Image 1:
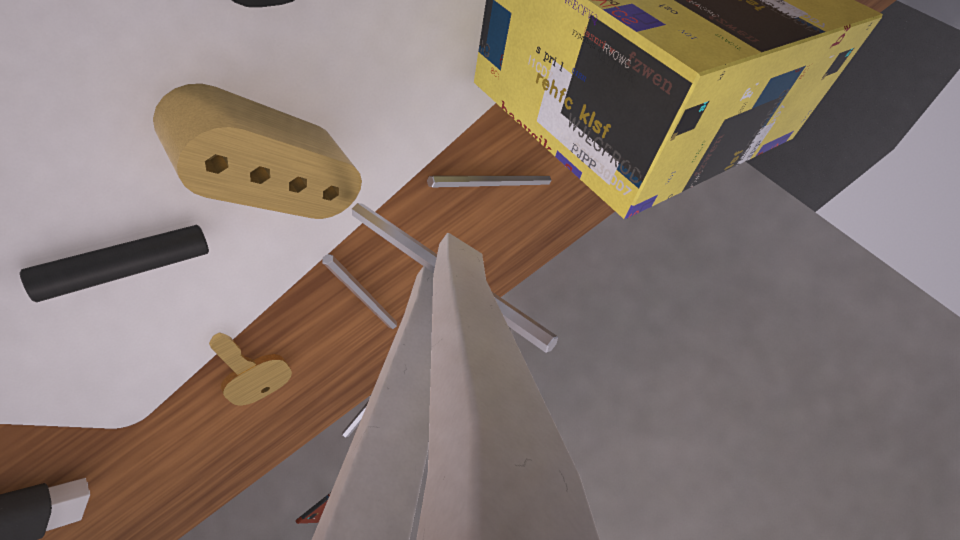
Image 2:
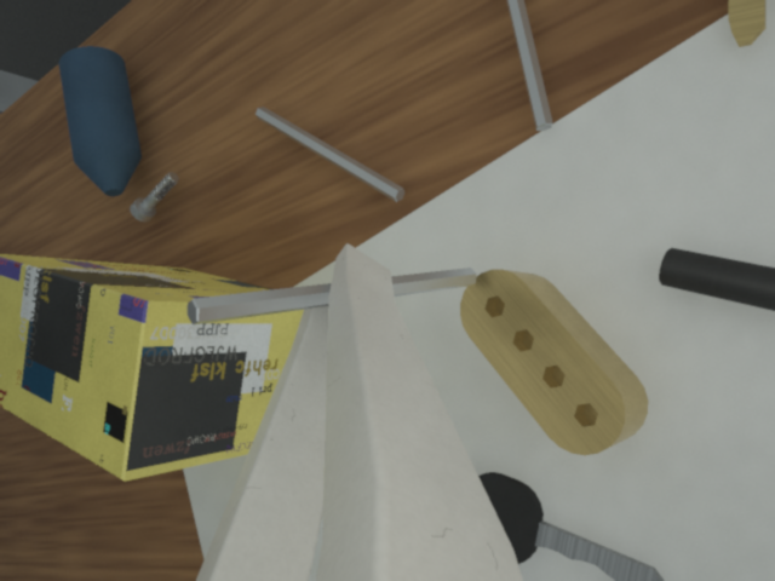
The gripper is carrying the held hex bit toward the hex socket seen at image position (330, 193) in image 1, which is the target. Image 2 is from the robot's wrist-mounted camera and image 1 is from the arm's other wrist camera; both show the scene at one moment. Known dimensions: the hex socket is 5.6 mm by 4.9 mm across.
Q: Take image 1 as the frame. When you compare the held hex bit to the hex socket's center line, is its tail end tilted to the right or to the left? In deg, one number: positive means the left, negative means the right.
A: -14
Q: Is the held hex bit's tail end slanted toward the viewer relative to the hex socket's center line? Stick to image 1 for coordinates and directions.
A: yes
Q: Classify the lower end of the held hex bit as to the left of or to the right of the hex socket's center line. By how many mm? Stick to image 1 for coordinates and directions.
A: 3.3 mm right
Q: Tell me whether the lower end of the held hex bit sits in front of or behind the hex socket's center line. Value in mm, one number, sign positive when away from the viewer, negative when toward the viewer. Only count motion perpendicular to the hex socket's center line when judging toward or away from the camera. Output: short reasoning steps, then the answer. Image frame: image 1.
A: Image 1: tip at (357, 209), hex socket at (330, 193)
Image 2: tip at (470, 276), hex socket at (494, 306)
Let g be the gap along the axis, d the offset away from image 1's camera, and s the offset to the right in image 1
s ≈ 3.3 mm
In image 1 it looks 7.9 mm out along the axis: 0.73 g + 0.69 d - 0.01 s = 7.9
In image 2 it looks -7.1 mm across the axis (down is positive): -0.97 d + 0.25 s = -7.1
Solving: g = 3.1 mm, d = 8.2 mm
So: 8.2
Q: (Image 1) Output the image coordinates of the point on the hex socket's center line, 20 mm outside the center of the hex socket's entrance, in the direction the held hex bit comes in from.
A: (364, 239)
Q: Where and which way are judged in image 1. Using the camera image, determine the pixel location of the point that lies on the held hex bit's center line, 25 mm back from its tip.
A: (413, 248)
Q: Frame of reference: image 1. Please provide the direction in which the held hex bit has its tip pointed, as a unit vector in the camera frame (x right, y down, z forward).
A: [-0.73, -0.48, 0.48]
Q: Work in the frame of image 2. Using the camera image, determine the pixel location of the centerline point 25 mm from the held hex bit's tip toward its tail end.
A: (395, 286)
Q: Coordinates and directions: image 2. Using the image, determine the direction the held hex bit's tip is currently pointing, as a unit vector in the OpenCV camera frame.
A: [0.74, -0.10, 0.66]
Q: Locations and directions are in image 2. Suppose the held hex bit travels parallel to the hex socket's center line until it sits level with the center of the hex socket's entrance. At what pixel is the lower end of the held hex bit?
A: (476, 277)
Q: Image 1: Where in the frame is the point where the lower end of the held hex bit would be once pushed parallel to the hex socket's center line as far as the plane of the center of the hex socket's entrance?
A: (352, 202)
